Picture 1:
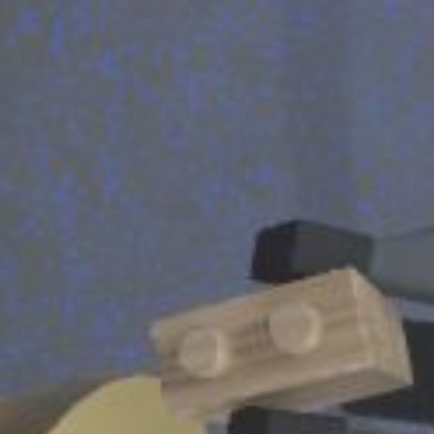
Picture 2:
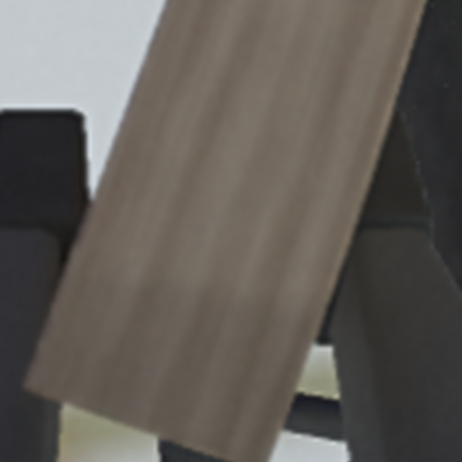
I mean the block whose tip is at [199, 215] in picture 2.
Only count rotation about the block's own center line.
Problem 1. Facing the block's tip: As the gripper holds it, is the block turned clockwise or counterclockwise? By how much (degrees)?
20° counterclockwise
